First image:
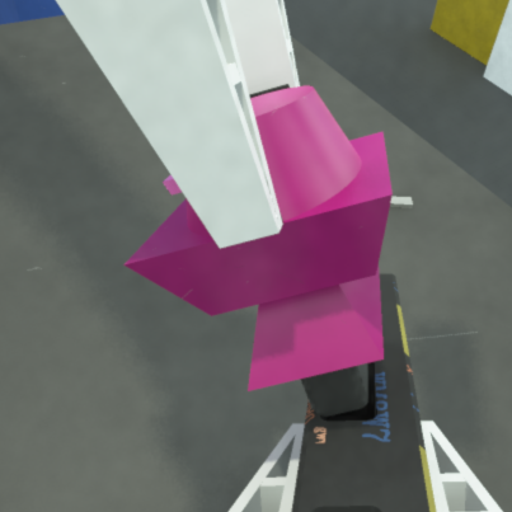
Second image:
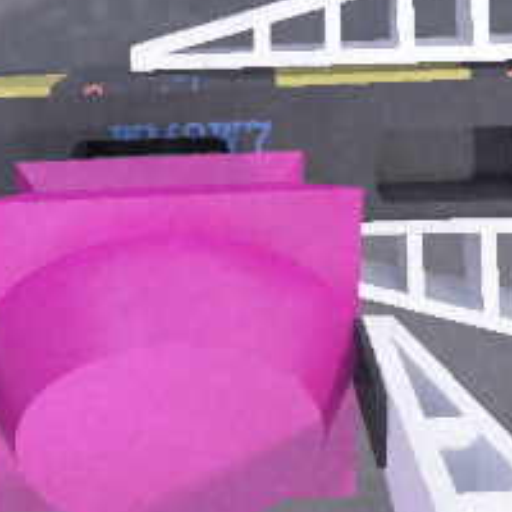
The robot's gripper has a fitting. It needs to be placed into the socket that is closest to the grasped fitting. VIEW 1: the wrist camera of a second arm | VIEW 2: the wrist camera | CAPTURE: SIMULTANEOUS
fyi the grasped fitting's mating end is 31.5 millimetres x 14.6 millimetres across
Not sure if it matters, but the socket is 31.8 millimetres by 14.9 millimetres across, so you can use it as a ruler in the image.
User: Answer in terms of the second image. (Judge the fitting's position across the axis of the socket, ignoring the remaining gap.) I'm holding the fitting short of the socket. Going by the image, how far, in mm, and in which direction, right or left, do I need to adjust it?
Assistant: 2.4 mm, left
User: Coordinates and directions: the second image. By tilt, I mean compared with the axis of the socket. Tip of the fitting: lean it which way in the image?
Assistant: Right
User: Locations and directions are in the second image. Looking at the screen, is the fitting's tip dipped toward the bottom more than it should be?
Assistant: No
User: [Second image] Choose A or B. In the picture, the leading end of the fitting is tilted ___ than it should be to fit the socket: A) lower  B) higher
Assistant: B
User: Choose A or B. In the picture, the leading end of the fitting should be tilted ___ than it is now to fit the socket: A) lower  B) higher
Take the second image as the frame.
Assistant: A
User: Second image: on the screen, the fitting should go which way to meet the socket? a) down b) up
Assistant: b
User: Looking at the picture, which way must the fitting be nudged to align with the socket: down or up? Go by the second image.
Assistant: Up
